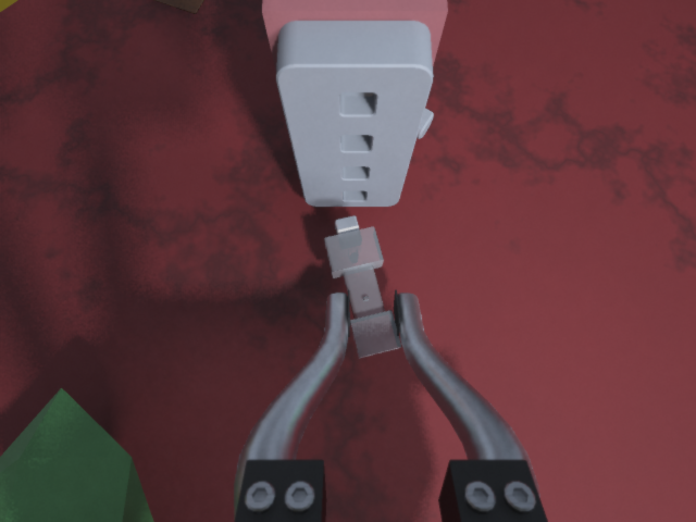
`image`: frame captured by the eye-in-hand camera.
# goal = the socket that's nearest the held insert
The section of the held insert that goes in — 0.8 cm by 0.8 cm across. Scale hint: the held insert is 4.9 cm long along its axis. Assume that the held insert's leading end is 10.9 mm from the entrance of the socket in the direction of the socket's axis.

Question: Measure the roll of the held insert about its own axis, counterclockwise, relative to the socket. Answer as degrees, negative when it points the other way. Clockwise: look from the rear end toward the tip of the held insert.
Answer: 0
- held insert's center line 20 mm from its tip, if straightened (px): [345, 273]
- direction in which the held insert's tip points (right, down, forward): [-0.24, -0.94, 0.25]
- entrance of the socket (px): [354, 196]
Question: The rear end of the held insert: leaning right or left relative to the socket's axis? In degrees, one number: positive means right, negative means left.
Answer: +14
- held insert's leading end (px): [345, 221]
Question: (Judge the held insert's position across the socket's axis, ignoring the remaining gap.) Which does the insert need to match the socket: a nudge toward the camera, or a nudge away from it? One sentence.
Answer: It needs a nudge away from the camera.
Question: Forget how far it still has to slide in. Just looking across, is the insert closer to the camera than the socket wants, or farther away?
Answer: closer
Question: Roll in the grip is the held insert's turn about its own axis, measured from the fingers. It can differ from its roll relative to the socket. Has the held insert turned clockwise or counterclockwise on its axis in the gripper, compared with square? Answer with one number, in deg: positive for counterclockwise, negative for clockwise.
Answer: 0
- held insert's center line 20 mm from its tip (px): [358, 272]
